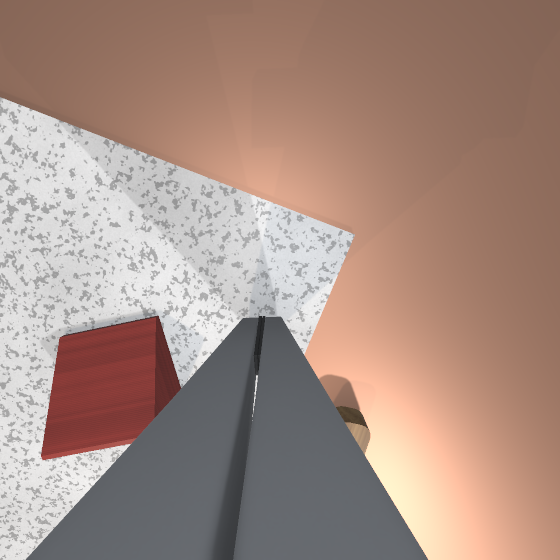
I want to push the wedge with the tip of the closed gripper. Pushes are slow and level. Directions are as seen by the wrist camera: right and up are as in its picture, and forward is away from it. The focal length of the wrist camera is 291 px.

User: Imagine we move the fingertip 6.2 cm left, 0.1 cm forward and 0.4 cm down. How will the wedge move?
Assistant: It slides, and turns counterclockwise by about 35° (seen from above).
